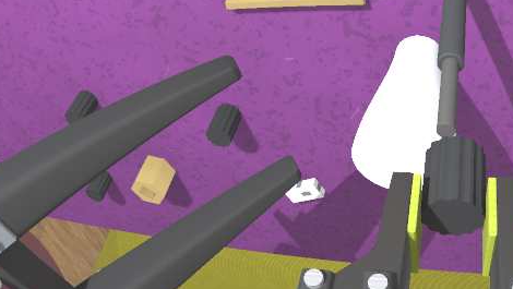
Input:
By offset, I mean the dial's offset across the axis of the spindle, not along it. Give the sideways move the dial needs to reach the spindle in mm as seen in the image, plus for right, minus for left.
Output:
-3.4 mm
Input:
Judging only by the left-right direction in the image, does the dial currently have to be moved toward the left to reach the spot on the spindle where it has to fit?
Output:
Yes
